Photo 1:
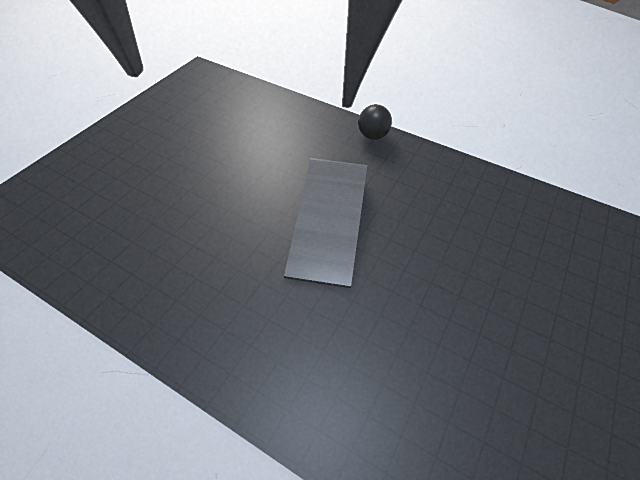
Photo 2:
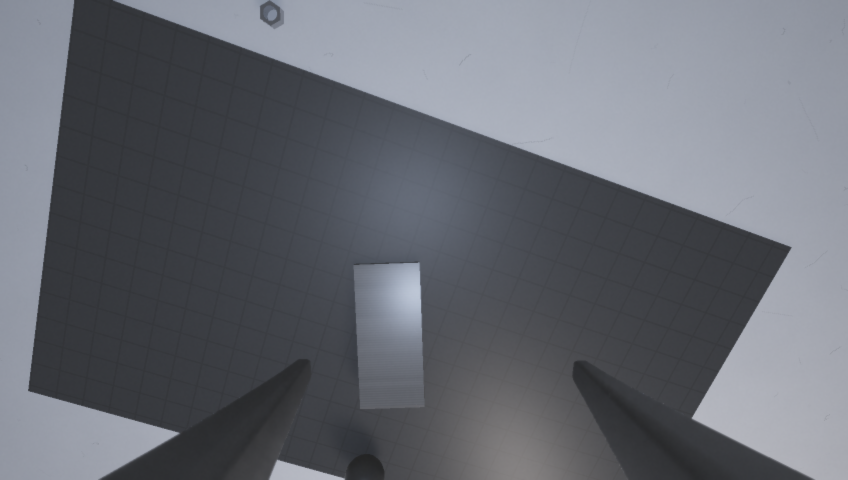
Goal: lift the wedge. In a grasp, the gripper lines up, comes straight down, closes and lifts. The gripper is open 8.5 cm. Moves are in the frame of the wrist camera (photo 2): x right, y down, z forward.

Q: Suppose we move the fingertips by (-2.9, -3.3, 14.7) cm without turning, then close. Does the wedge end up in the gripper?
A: No

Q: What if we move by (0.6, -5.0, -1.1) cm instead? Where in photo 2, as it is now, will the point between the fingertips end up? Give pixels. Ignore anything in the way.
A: (464, 212)

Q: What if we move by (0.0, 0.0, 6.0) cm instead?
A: (436, 325)

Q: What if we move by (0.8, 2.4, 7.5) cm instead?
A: (450, 363)

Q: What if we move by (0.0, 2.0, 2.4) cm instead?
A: (438, 398)
